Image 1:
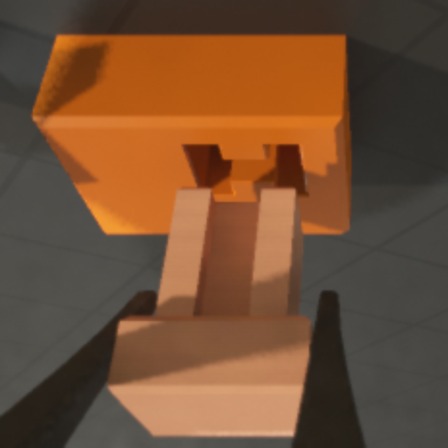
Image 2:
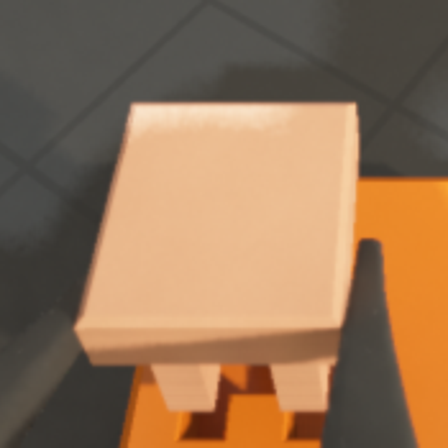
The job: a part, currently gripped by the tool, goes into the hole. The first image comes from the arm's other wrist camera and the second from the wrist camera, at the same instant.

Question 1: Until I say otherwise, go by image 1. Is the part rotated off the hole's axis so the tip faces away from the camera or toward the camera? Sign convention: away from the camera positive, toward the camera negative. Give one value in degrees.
0
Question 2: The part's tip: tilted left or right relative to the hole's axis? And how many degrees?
0°
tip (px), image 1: (244, 210)
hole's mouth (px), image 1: (248, 171)
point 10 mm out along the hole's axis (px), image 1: (243, 218)
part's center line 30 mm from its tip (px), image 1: (225, 374)
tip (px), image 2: (257, 334)
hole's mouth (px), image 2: (263, 359)
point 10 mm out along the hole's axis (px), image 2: (256, 329)
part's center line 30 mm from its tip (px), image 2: (232, 229)
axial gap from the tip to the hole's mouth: 8.4 mm
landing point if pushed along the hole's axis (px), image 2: (263, 359)
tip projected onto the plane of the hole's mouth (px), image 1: (248, 172)
